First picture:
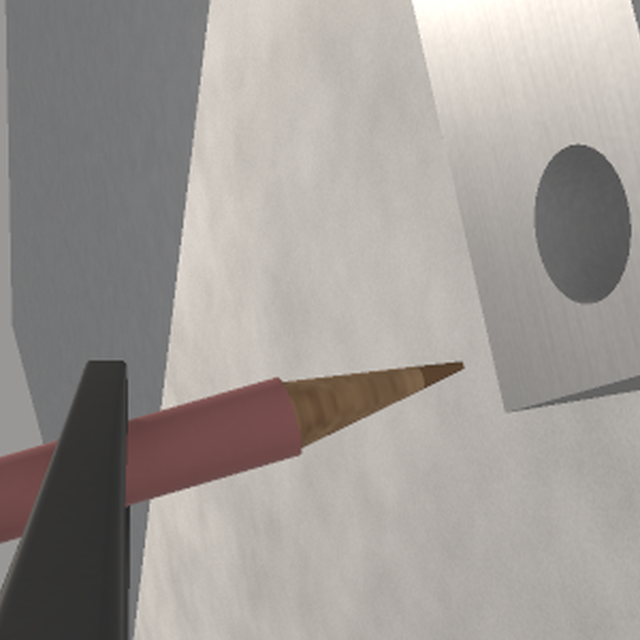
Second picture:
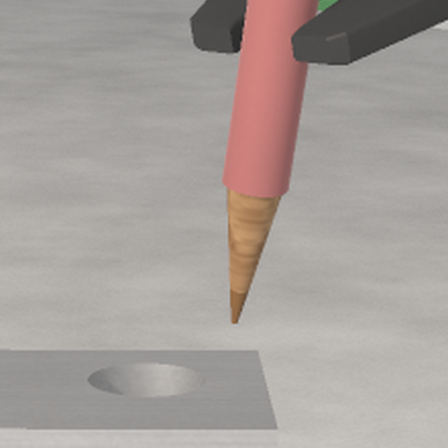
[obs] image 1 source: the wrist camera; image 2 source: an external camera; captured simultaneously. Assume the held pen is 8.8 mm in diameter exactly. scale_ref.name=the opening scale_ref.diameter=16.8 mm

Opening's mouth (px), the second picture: [146, 379]
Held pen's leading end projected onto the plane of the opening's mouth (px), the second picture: [232, 401]
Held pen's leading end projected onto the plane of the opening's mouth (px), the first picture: [551, 351]
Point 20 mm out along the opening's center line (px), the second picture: [147, 241]
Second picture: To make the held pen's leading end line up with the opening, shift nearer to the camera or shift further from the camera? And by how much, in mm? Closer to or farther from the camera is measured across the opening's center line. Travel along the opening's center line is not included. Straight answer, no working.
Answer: Further, 9.8 mm
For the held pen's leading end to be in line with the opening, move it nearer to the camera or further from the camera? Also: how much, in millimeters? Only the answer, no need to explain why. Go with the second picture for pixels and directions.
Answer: Further, 9.8 mm
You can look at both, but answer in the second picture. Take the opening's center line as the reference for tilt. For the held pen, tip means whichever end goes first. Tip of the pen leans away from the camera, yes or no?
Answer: Yes
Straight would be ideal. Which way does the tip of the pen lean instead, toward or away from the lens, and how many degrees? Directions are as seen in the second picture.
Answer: Away from the lens, 11°
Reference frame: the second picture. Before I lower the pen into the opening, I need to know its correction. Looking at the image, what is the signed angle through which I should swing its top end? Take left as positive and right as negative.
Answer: 7°
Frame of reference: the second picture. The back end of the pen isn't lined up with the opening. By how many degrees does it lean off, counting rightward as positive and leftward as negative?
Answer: +7°
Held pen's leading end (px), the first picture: [462, 365]
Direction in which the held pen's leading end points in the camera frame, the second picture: [-0.12, 0.87, 0.49]
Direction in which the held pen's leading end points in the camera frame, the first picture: [0.96, -0.27, 0.08]
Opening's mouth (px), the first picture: [579, 225]
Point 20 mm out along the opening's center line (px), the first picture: [406, 246]
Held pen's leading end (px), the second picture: [234, 322]
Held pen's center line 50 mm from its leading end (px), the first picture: [21, 493]
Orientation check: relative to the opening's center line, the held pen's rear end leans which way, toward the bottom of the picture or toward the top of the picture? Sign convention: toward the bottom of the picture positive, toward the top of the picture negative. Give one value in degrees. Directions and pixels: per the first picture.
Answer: 8
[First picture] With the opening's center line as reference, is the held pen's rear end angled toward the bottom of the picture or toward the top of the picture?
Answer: Down
